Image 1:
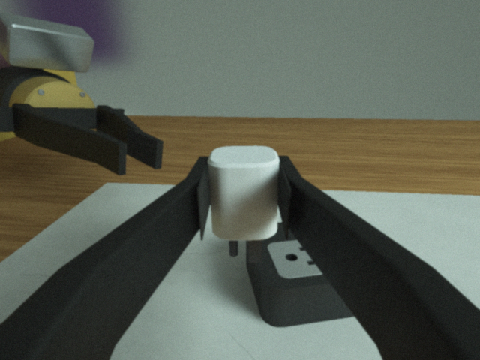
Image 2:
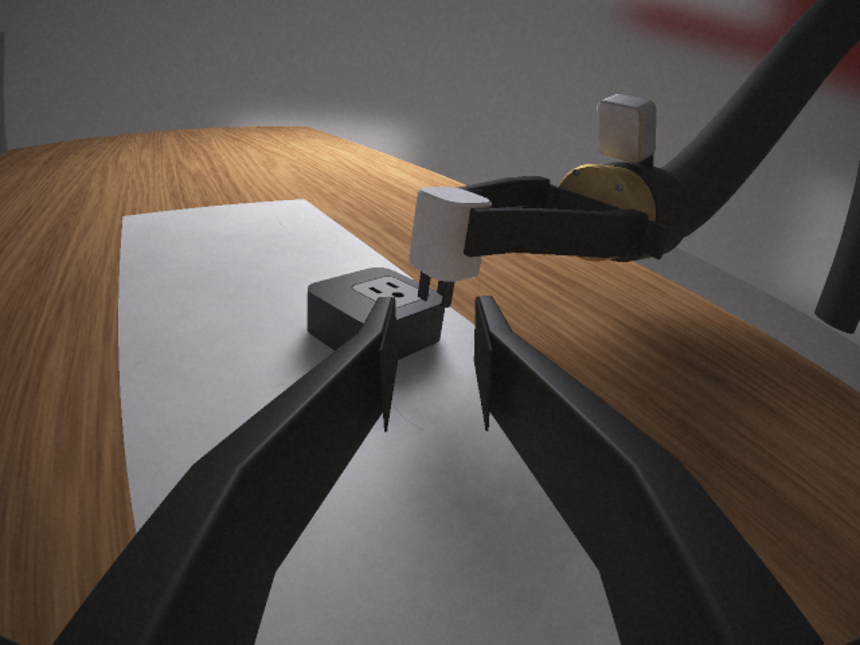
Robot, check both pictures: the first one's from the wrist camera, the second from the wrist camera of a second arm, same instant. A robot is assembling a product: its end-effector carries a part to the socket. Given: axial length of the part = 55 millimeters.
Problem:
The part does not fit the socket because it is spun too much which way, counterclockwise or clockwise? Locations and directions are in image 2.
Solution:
clockwise

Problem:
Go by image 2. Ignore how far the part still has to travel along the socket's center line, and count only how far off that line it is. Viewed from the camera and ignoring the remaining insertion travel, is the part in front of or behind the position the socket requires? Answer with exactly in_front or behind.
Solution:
in_front

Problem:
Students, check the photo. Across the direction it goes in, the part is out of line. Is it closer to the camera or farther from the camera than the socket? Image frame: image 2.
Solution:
Closer
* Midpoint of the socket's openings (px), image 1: (301, 255)
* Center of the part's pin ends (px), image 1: (244, 254)
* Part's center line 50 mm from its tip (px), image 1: (243, 164)
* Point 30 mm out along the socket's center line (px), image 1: (305, 207)
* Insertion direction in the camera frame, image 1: [0.01, 0.92, 0.38]
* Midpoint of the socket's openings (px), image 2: (390, 291)
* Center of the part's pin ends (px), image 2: (438, 301)
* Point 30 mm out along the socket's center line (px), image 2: (395, 238)
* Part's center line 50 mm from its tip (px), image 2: (453, 204)
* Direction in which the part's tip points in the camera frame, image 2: [-0.13, 0.87, 0.48]
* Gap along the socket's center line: 6.4 mm
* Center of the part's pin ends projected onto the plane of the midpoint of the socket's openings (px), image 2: (436, 312)
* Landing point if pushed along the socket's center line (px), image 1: (245, 264)
